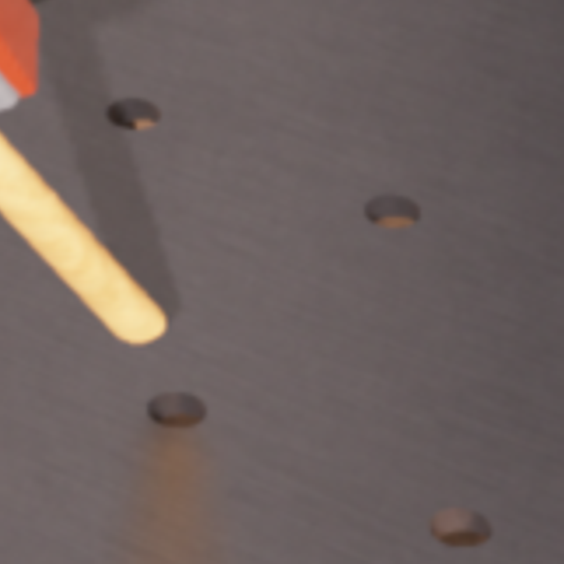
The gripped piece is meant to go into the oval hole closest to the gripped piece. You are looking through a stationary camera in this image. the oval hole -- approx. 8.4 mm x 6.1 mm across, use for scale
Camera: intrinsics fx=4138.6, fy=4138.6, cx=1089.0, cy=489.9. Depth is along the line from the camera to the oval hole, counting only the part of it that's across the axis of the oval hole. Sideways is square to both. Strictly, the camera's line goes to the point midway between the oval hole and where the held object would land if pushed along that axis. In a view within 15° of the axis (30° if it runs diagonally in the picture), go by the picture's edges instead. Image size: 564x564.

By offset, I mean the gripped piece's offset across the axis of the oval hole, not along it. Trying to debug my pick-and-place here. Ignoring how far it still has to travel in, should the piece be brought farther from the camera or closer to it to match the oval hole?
Closer
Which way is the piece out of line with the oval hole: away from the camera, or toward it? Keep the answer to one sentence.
It is out of line away from the camera.
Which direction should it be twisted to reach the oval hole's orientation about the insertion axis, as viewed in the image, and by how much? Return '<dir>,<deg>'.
clockwise,8
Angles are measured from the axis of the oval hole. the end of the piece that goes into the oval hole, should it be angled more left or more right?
left
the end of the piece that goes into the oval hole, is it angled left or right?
right
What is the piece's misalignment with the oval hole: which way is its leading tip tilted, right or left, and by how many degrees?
Right, 16 degrees
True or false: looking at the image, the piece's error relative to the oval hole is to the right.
False
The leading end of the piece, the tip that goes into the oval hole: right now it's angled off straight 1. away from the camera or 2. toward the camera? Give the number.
1
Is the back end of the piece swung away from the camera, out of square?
No
